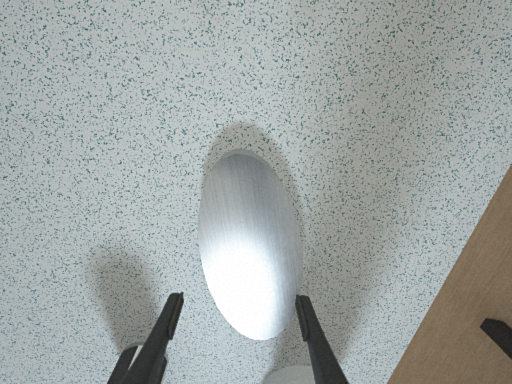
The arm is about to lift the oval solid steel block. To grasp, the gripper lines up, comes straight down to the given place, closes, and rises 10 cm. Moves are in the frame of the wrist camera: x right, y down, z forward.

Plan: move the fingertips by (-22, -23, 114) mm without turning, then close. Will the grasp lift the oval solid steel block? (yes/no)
no

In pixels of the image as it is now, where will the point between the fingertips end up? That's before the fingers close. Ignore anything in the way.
(222, 220)

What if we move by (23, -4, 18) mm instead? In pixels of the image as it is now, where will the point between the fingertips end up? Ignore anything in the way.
(286, 276)

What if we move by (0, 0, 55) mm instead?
(245, 265)

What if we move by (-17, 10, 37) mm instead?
(215, 290)

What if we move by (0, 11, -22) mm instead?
(236, 351)
